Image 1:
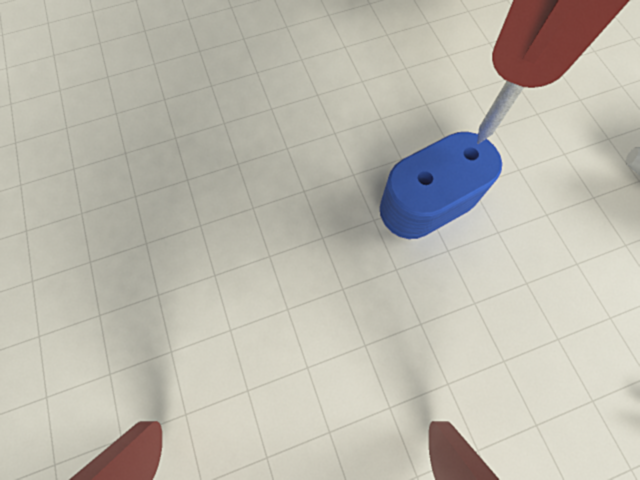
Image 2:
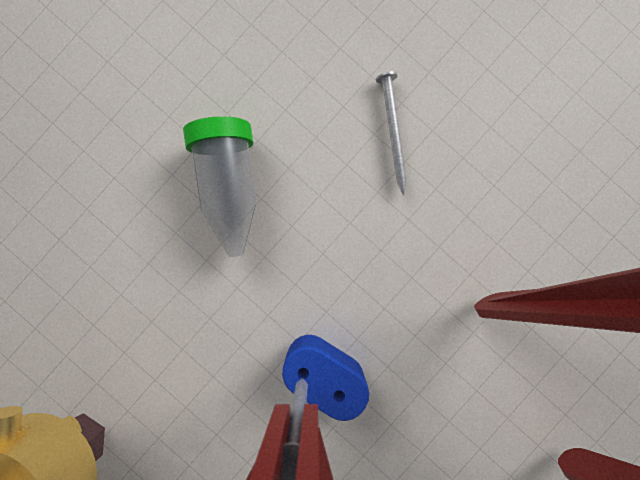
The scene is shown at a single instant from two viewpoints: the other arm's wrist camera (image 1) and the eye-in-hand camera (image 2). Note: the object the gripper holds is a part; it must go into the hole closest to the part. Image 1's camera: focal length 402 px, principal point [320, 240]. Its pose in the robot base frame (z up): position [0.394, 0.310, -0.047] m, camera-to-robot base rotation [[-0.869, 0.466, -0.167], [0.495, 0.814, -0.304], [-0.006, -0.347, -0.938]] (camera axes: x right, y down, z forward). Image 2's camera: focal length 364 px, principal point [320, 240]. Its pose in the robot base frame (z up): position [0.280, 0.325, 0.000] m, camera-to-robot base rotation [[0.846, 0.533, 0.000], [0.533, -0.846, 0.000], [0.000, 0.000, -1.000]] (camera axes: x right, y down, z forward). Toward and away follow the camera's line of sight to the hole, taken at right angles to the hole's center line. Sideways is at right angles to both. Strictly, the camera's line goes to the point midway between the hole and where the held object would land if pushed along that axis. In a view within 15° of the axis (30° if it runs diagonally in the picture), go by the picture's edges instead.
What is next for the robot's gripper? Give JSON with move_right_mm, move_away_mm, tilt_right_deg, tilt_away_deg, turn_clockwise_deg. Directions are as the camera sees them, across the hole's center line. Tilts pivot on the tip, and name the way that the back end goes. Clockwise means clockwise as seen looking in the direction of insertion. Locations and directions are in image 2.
{"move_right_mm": 0.0, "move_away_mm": 0.0, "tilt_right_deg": 0, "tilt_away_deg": 0, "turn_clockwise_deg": 0}
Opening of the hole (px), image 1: [471, 153]
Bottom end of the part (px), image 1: [478, 142]
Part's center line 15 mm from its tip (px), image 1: [495, 115]
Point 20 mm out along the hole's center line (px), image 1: [492, 119]
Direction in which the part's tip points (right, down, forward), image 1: [0.01, 0.35, 0.94]
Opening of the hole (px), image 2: [303, 373]
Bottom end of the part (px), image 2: [302, 379]
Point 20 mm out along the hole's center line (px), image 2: [301, 390]
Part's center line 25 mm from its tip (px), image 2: [299, 403]
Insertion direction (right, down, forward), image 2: [0.00, 0.00, 1.00]
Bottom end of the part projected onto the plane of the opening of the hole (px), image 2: [303, 373]
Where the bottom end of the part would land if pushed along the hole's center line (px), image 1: [471, 153]
